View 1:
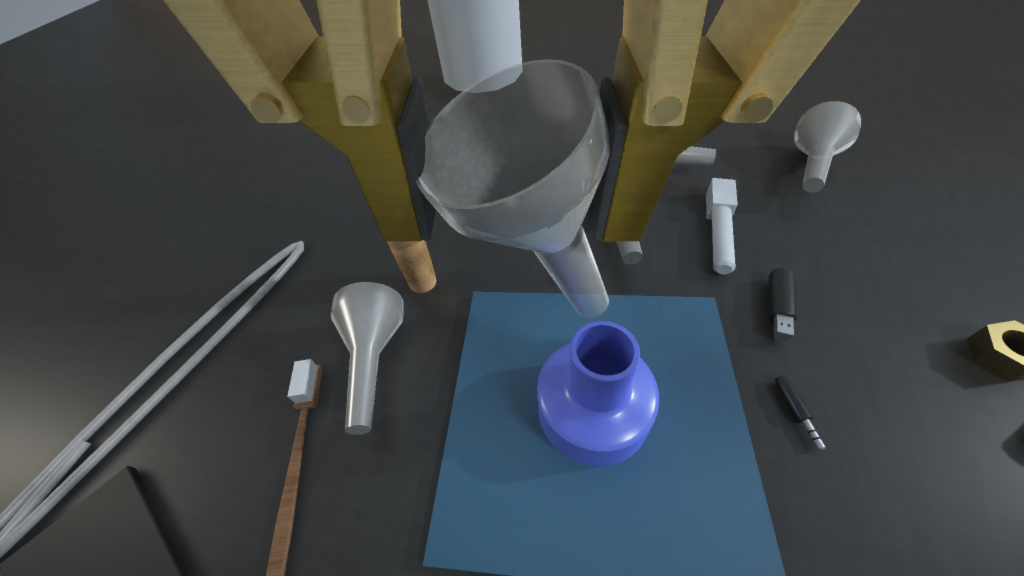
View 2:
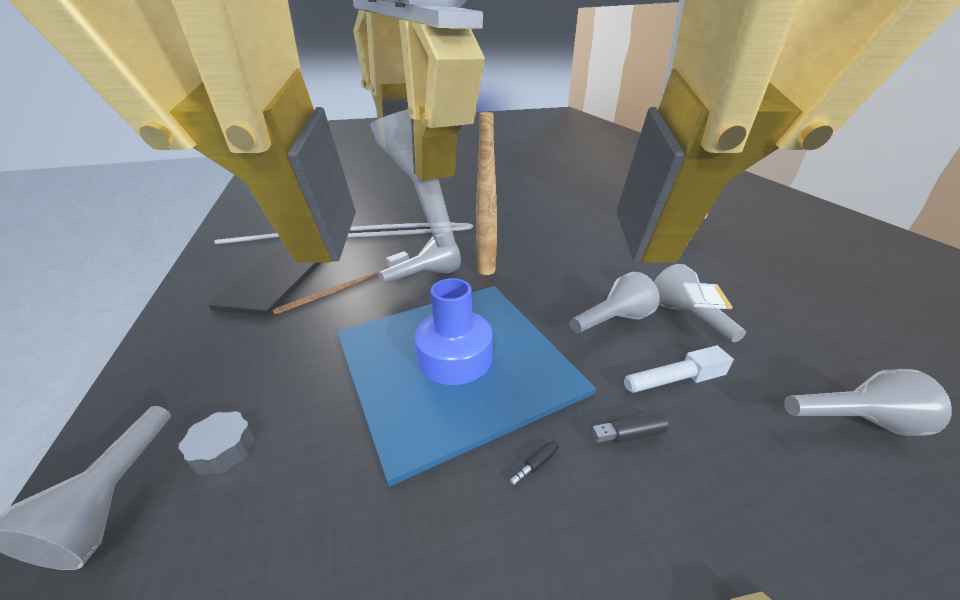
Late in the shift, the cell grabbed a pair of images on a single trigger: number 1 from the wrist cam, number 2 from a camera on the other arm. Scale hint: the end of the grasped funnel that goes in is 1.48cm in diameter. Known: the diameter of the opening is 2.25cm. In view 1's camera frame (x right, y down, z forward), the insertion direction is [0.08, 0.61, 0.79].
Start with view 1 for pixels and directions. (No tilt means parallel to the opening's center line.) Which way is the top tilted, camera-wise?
Toward the camera.

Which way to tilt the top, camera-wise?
Away from the camera.

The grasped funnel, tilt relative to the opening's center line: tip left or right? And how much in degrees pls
right, 16°

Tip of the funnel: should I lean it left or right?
Left.
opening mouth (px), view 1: (604, 349)
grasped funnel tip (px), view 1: (591, 302)
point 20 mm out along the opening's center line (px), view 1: (610, 321)
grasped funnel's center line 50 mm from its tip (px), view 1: (543, 211)
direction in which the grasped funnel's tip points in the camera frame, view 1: [0.39, 0.48, 0.79]
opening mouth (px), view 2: (451, 288)
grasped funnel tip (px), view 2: (446, 244)
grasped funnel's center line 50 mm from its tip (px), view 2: (420, 162)
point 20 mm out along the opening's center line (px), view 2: (449, 262)
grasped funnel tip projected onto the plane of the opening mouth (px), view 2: (448, 283)
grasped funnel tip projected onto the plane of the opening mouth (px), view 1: (586, 345)

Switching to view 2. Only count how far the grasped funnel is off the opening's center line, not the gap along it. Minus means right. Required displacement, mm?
-1.3 mm

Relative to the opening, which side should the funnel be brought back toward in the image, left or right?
Right
